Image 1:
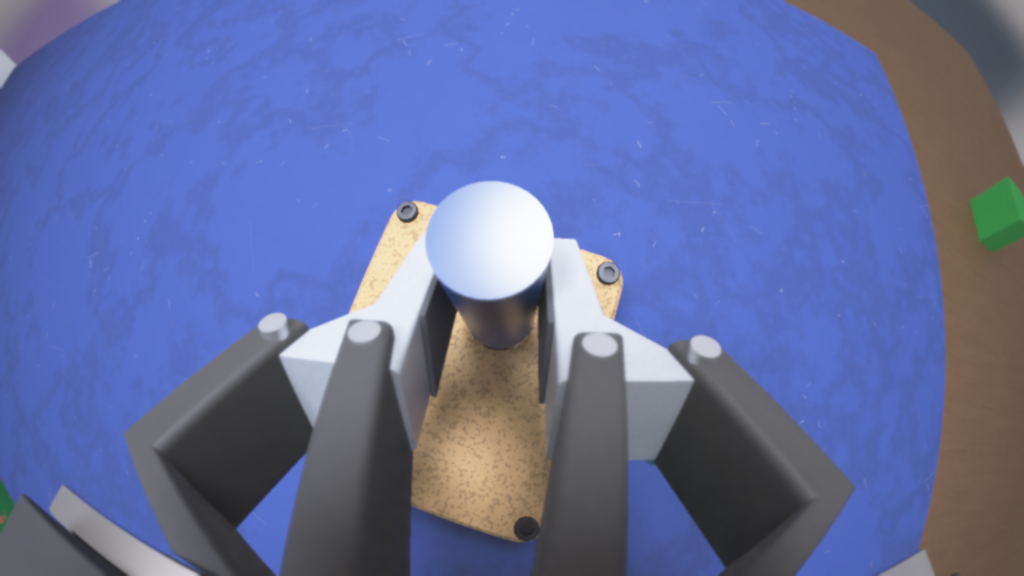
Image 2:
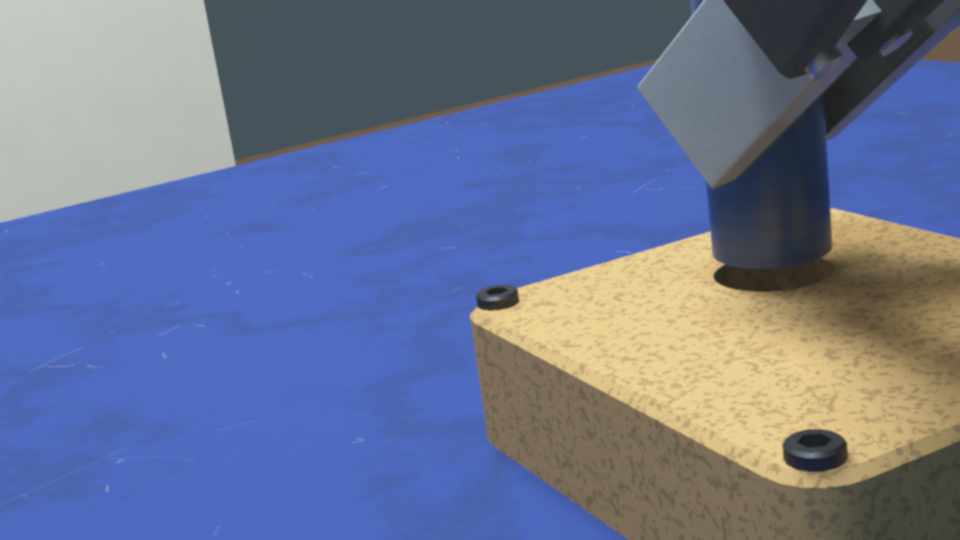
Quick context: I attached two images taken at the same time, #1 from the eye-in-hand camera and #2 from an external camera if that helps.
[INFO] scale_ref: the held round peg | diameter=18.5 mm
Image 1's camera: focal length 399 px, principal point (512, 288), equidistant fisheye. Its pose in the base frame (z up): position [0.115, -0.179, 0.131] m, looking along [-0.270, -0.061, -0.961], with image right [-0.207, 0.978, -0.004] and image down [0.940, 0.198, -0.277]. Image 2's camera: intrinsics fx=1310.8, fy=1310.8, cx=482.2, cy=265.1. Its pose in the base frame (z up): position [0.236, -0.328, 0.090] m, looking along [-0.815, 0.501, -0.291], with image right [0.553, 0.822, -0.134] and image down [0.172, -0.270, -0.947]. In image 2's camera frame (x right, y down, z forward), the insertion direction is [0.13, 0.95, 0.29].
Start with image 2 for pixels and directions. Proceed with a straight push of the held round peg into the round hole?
Yes. It's lined up and straight, so guide it straight in.
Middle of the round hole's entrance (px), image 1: (500, 317)
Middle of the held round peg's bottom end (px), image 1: (500, 314)
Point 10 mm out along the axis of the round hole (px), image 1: (499, 309)
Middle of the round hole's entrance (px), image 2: (773, 271)
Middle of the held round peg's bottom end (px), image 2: (771, 249)
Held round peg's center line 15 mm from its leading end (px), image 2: (765, 156)
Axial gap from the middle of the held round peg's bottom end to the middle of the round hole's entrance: 3.7 mm
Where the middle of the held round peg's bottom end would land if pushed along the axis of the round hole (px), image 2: (773, 271)
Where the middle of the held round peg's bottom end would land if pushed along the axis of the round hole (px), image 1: (500, 317)
